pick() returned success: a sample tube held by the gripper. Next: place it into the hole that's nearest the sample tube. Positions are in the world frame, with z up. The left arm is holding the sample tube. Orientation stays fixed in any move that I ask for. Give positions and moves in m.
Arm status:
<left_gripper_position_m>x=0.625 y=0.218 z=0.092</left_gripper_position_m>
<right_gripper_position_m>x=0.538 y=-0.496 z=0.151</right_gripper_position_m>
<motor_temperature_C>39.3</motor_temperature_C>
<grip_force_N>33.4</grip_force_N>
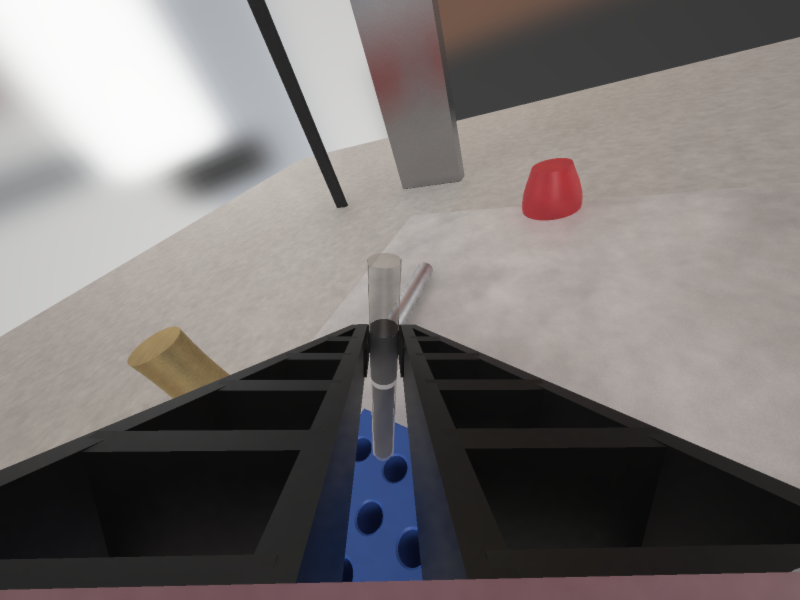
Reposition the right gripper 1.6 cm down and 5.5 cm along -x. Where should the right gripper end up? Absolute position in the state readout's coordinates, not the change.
x=0.483 y=-0.496 z=0.135
